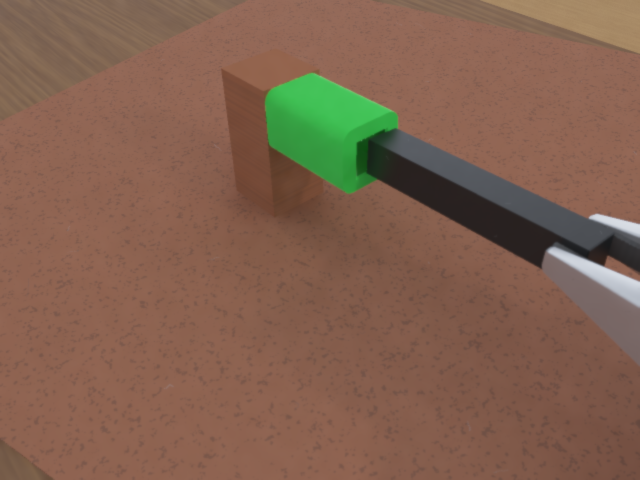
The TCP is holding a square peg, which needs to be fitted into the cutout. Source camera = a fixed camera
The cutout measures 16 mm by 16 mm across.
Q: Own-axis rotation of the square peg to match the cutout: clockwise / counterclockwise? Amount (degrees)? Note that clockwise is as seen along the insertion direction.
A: 4° counterclockwise

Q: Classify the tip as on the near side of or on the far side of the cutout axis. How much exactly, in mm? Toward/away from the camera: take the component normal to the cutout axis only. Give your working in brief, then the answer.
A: Tip at (380, 150), cutout at (371, 153)
Gap along the axis ≈ 0.3 mm
Pushed straight in, it lands at (379, 149)
Its miss has a component of 5.1 px to the far side
Scale that way ≈ 1.47 px/mm
Offset = 5.1 / 1.47 = 3.5 mm
So: 3.5 mm to the far side

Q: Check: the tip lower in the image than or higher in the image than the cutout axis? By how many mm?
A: 2.8 mm higher

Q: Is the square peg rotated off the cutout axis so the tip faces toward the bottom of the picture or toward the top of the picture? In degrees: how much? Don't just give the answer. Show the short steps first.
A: Tip at (380, 150)
50 mm back along its center line: (477, 199)
If it were straight, that would be at (476, 201)
The difference has a component of 2.3 px toward the top of the picture
At about 2.77 px/mm, that's 2.3 / 2.77 = 0.8 mm
Its rear end leans asin(0.8 / 50) = 1° that way, so its tip points toward the bottom of the picture
So: 1° down

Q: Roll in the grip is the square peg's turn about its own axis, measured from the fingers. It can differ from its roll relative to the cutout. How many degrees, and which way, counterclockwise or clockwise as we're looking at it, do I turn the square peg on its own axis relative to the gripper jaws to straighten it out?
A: 4 degrees counterclockwise

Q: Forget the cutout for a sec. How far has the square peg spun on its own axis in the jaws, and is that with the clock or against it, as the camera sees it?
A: 4 degrees with the clock

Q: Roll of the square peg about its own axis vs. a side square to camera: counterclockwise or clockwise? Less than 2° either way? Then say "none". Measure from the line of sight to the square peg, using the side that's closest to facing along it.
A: Counterclockwise

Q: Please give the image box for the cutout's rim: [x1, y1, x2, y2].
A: [357, 129, 386, 177]

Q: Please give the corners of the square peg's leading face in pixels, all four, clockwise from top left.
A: (368, 139), (394, 128), (391, 160), (366, 171)

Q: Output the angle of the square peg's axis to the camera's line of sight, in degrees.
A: 53

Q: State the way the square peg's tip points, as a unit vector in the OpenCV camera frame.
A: [-0.66, -0.44, 0.61]

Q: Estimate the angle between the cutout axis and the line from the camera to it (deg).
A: 53
